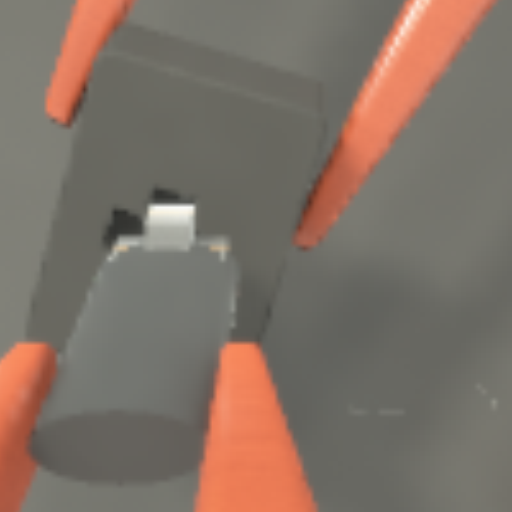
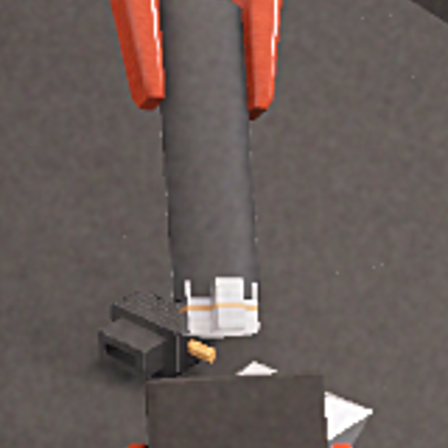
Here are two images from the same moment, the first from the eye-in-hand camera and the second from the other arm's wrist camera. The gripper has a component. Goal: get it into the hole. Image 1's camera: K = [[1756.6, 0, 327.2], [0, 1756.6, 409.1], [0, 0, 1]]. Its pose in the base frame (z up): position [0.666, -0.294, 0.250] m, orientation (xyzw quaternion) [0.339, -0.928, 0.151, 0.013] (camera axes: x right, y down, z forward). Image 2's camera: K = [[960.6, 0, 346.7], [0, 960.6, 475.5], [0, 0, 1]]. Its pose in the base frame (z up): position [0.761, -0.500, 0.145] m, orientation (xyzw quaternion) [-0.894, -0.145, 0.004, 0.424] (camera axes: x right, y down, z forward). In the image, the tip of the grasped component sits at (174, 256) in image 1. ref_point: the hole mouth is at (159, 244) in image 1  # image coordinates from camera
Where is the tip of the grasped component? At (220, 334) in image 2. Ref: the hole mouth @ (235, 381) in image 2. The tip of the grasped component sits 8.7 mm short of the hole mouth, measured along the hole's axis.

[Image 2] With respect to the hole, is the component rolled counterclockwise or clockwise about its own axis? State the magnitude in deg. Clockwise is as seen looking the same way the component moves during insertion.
counterclockwise, 17°

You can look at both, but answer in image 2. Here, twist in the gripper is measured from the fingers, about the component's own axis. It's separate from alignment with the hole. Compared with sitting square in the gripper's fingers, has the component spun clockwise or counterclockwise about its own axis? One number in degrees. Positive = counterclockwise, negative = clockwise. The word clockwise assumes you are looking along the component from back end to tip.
0

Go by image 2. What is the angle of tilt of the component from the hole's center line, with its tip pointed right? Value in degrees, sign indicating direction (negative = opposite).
0

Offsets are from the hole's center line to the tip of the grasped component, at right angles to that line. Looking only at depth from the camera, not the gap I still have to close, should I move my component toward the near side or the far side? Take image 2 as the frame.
Toward the far side.
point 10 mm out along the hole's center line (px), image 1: (152, 268)
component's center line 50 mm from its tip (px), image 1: (130, 410)
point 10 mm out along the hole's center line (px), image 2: (231, 327)
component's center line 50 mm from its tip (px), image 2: (201, 55)
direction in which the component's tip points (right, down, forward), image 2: [0.06, 1.00, 0.05]
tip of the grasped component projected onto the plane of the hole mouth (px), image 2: (223, 381)
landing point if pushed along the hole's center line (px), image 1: (180, 236)

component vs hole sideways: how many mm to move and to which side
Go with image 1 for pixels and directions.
2.2 mm, left

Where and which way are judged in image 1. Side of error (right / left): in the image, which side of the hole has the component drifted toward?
Right
